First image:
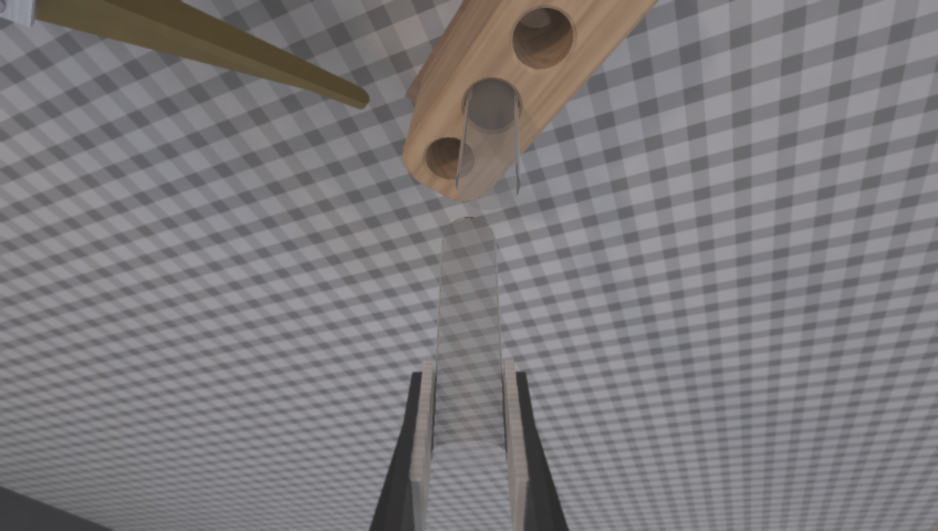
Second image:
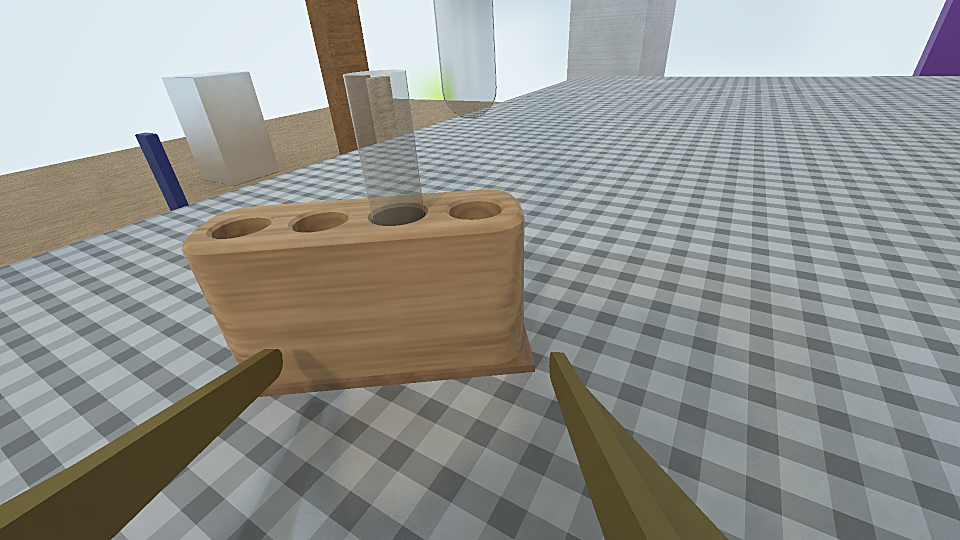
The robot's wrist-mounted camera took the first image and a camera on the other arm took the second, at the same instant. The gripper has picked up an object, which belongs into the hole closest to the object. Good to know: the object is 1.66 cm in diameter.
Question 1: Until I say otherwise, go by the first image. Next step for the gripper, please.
Tilt the object's rear end 3.4° to the left, pivoting on its tip. Shift the object 8.7 mm to the left and 5.7 mm nearer to the camera. Then slide it straight in.
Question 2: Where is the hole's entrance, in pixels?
(449, 161)
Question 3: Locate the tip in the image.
(468, 225)
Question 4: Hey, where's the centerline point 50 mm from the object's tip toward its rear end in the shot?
(468, 361)
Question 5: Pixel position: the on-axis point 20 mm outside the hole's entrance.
(444, 197)
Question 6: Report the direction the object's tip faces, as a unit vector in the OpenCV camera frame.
[0.00, -0.73, 0.68]
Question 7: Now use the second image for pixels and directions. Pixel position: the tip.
(471, 118)
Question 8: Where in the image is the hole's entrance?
(475, 207)
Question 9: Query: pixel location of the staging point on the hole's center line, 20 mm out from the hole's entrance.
(471, 144)
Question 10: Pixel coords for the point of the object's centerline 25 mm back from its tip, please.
(464, 24)
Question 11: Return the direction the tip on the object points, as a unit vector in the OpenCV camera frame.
[0.07, 0.89, 0.45]
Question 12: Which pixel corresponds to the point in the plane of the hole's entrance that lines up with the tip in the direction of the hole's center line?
(476, 196)
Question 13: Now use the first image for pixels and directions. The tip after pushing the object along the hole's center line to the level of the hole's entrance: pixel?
(473, 177)
